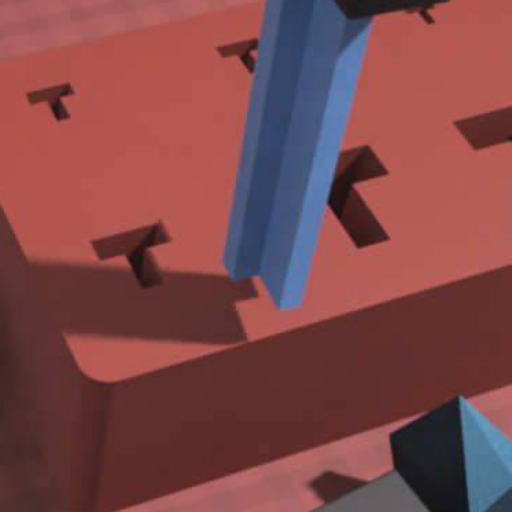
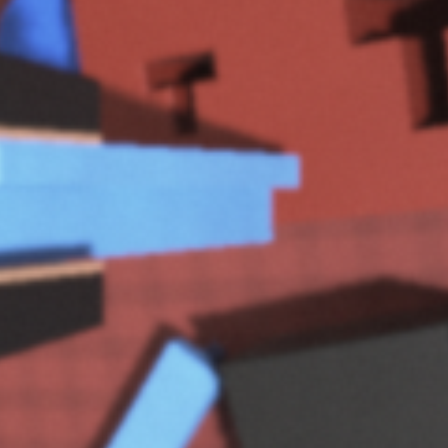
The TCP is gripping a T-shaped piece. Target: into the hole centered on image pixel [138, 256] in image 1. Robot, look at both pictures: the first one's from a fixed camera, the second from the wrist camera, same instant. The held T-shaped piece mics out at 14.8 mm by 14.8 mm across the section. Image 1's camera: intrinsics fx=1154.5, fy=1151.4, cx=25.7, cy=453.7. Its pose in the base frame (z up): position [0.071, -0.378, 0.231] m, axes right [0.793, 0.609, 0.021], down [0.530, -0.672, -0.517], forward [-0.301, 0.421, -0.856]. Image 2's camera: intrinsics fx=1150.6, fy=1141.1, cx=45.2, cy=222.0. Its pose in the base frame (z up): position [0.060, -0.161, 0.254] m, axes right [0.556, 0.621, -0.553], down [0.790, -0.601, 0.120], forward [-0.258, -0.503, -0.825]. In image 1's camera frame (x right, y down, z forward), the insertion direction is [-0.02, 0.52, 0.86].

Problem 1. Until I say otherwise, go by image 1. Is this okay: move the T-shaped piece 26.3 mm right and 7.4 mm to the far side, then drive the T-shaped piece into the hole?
No. That move goes the wrong way. Swing the T-shaped piece's back end 3° right and 4° to the near side, pivoting on its tip. Roll it 5° counterclockwise, as seen from its back end. Move the T-shaped piece 26.3 mm left and 7.4 mm to the far side. Then slide it straight in.
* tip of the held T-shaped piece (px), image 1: [273, 282]
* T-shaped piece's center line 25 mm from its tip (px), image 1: [296, 178]
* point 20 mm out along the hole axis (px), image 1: [150, 185]
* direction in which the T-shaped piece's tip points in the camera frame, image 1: [0.02, 0.59, 0.81]
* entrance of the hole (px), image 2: [181, 95]
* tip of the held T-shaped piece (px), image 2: [260, 199]
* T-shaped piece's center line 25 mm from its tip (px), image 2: [195, 200]
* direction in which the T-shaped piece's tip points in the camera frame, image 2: [0.57, -0.02, 0.82]
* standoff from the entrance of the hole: 9.1 mm
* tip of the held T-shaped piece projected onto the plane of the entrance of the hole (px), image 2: [280, 194]
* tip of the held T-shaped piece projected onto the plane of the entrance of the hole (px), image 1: [263, 312]

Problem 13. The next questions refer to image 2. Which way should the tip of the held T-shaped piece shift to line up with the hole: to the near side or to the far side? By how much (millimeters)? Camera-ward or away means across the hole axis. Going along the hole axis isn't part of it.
17.2 mm to the far side

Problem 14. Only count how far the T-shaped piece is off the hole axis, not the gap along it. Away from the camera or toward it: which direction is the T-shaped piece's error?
Toward the camera.
